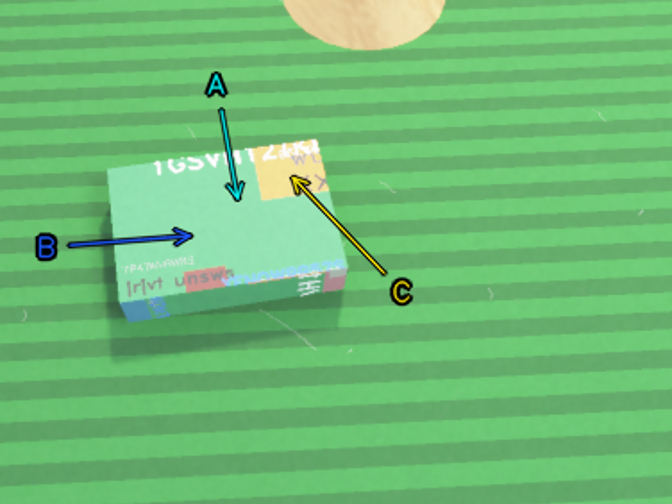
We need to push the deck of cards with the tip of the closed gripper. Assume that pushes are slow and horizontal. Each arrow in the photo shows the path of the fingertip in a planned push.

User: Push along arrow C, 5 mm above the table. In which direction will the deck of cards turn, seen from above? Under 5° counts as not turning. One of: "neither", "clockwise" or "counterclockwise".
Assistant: counterclockwise
